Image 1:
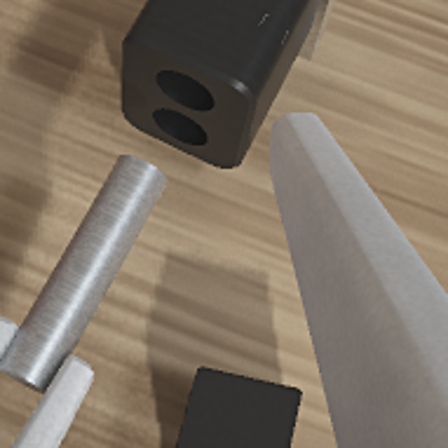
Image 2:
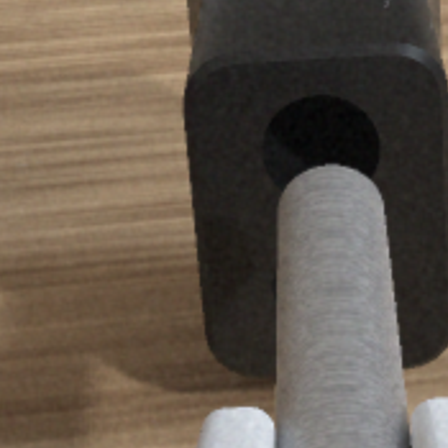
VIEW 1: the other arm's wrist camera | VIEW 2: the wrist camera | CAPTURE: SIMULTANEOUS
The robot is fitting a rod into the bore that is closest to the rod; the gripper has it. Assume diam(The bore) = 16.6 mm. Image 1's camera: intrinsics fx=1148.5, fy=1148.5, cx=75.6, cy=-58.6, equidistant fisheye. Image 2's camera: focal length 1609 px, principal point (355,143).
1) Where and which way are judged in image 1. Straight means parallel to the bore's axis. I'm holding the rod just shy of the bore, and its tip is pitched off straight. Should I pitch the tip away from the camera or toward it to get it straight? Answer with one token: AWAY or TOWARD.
AWAY
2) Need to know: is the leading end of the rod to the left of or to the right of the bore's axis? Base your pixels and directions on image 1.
right
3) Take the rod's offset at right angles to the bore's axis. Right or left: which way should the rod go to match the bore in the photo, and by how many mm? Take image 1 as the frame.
Left, 0.7 mm
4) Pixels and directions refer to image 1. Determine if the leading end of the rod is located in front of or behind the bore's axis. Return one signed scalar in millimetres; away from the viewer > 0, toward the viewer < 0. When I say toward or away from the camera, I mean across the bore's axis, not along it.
-1.7
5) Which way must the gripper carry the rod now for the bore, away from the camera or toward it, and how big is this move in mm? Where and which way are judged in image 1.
Away from the camera, 1.7 mm.
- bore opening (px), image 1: (185,91)
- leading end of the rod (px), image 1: (143,169)
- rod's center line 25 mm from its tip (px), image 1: (93,257)
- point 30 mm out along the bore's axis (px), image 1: (128,188)
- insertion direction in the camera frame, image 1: [0.49, -0.72, 0.49]
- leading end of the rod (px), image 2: (330,213)
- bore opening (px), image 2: (321,150)
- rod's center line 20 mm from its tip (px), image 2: (335,295)
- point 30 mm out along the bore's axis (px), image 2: (324,242)
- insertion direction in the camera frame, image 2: [-0.03, -0.37, 0.93]
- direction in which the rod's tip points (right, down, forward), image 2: [-0.04, -0.43, 0.90]
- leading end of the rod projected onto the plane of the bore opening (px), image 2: (327,139)
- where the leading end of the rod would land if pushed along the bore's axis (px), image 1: (189,90)
